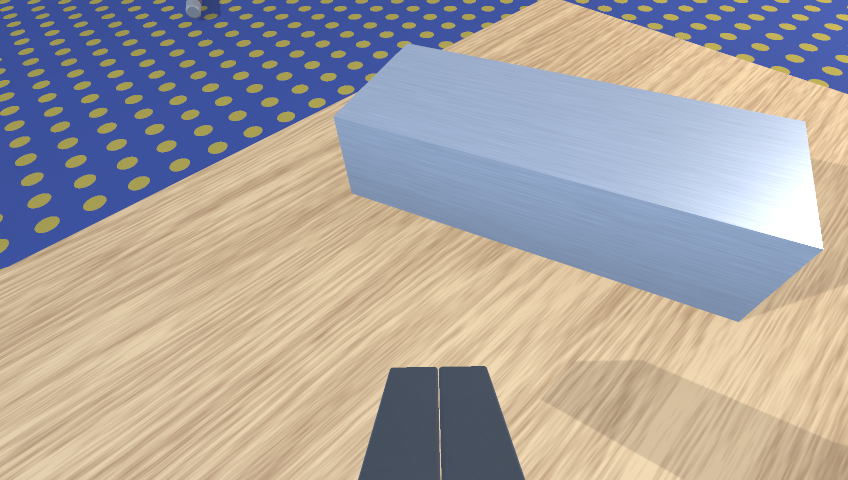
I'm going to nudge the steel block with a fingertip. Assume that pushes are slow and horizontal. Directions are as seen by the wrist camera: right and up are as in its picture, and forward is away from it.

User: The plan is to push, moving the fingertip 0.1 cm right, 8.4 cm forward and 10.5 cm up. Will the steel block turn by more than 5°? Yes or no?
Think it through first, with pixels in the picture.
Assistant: The push goes from (438, 391) to (435, 62).
In the picture, it goes mostly up.
The center of mass is at (548, 162). Projected to the push's height, it's at (557, 129).
The push's line passes left of the center of mass.
Pushing up, left of the center of mass, turns it clockwise.
Answer: Yes

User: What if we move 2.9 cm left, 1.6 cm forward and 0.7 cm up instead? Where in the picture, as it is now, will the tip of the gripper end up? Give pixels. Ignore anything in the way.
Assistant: (318, 338)

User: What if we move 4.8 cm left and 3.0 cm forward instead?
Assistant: (263, 352)

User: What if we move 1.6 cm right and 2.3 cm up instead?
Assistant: (517, 282)
